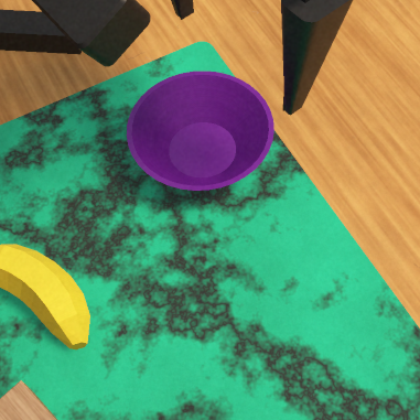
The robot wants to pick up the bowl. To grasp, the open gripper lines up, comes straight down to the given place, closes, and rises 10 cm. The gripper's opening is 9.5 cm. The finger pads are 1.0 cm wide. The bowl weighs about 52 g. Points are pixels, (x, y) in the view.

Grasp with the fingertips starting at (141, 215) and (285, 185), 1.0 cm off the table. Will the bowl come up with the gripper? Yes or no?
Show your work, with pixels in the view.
Way in: clear.
The fingers overlap it by 1.9 cm from their tips.
They meet a corner or a slope.
That's too steep for friction to hold.
Answer: No
